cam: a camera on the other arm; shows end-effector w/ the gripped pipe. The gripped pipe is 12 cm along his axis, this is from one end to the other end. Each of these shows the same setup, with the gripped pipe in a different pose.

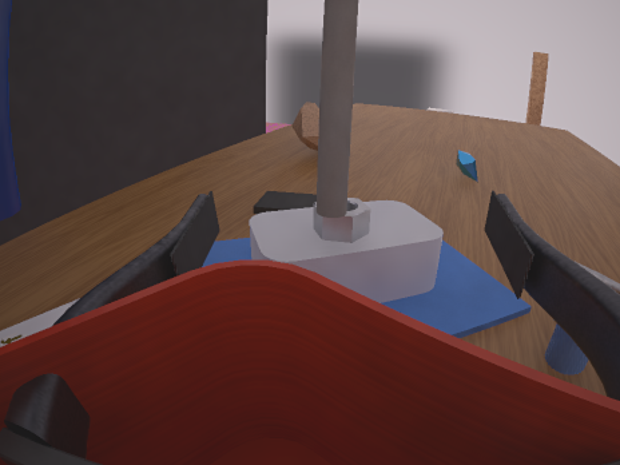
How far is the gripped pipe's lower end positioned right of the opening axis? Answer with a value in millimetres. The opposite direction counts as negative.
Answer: -4.5

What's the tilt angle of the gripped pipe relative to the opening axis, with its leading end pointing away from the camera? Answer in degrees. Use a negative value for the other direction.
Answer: 1

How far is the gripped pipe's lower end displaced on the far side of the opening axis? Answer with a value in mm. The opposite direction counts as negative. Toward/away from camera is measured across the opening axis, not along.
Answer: -9.0
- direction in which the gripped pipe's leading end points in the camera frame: [-0.05, 0.93, 0.37]
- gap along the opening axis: 0.3 mm

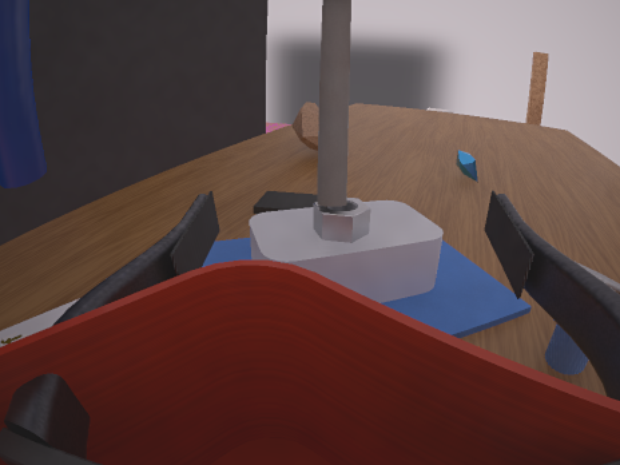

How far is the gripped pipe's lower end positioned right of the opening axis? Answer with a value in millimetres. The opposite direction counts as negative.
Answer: -4.5

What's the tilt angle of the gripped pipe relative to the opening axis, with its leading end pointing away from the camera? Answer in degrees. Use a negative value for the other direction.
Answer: -13

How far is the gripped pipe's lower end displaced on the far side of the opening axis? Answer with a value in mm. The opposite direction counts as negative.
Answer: -3.4
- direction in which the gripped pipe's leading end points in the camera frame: [-0.02, 0.99, 0.14]
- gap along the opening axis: 1.6 mm

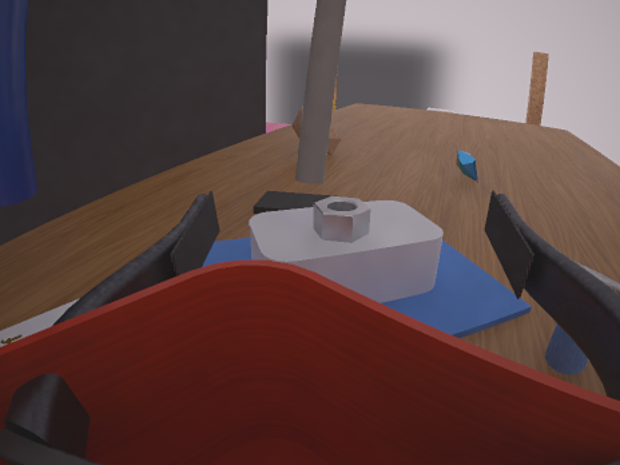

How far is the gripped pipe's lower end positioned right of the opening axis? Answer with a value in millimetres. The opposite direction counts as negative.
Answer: -14.9

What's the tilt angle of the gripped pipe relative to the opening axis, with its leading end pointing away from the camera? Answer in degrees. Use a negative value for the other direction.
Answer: -7

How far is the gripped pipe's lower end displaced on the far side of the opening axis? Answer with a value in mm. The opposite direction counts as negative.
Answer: 3.9
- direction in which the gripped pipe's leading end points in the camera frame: [-0.12, 0.97, 0.23]
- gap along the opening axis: 9.9 mm

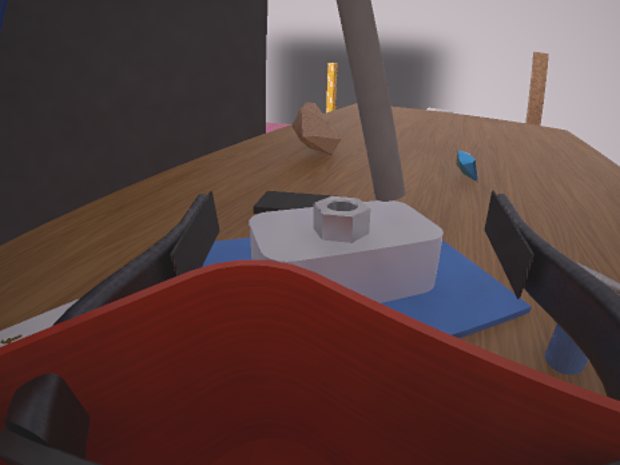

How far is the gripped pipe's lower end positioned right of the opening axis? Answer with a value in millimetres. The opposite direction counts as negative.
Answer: 20.9

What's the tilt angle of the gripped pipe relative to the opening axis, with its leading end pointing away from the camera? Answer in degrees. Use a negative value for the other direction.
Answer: 3

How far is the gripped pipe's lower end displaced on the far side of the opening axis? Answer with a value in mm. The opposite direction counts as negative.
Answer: -7.5
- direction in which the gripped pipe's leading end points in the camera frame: [0.19, 0.91, 0.37]
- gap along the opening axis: 8.9 mm
